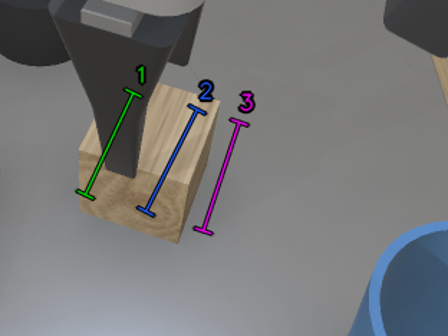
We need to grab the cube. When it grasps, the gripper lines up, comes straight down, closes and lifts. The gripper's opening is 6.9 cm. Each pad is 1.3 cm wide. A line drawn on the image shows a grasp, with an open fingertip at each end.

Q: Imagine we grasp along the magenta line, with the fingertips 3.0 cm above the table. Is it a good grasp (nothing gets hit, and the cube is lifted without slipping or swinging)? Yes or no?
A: No
